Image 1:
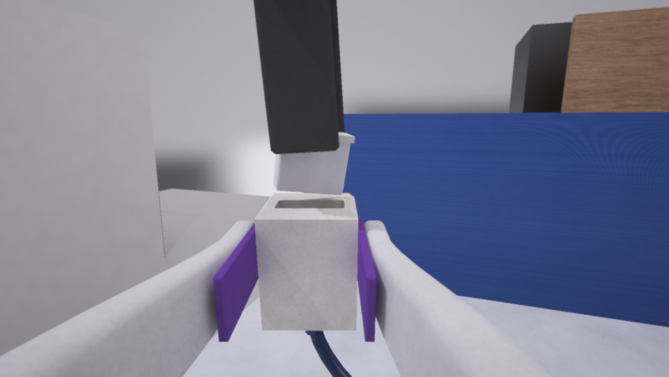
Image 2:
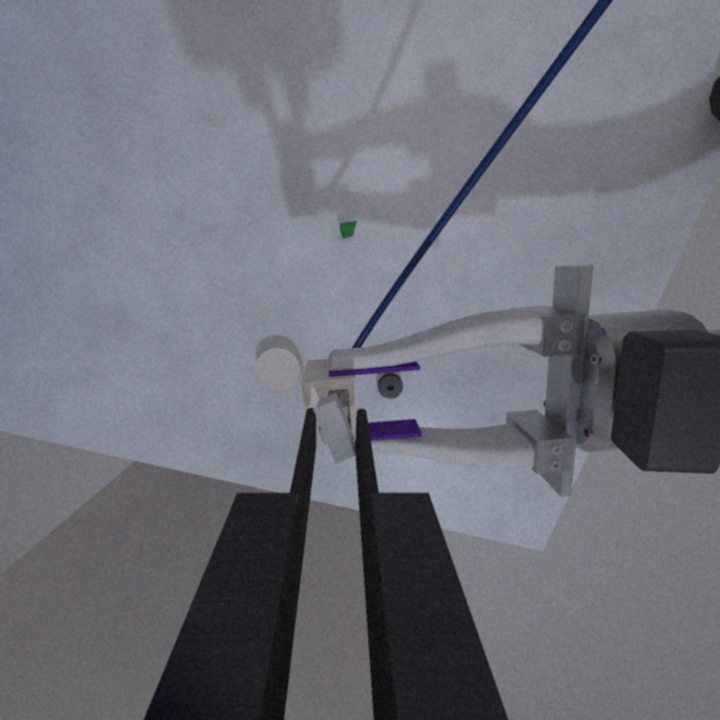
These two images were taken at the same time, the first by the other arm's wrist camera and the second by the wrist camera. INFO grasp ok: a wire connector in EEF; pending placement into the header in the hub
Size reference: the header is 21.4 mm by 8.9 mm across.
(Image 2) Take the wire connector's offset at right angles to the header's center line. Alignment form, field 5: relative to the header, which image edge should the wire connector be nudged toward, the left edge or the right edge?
Right edge
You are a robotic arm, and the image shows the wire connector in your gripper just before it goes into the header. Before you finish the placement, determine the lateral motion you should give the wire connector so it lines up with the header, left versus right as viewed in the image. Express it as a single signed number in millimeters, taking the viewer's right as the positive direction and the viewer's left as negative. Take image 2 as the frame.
+2 mm
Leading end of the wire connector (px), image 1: (307, 189)
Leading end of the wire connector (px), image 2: (336, 419)
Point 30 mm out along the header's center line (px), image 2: (341, 446)
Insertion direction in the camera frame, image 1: [0.00, 0.97, 0.26]
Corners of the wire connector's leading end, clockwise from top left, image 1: (272, 183), (335, 188), (342, 195), (275, 191)
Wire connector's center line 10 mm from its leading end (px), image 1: (311, 158)
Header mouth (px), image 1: (310, 204)
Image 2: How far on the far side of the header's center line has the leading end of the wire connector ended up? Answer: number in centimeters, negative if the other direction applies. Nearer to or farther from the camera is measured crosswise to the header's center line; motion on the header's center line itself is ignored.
0.1
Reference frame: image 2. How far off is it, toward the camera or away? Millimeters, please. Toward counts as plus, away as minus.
-1 mm
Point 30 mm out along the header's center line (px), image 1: (308, 105)
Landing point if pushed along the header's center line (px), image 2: (336, 415)
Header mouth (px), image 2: (340, 412)
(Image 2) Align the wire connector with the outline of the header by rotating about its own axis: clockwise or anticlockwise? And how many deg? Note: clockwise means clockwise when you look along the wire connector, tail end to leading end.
17 deg clockwise
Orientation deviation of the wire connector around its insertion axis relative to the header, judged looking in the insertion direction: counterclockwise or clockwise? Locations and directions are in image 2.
counterclockwise
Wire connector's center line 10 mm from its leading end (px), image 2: (335, 425)
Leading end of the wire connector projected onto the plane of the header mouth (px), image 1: (307, 202)
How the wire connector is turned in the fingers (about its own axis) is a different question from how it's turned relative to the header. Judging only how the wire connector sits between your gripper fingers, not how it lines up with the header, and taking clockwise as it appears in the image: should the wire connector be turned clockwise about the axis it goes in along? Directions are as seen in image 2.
Yes
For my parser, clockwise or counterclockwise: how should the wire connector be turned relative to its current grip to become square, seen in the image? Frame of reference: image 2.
clockwise
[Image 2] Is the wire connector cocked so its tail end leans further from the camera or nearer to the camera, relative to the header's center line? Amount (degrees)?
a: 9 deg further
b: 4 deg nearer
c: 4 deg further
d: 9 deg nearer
d
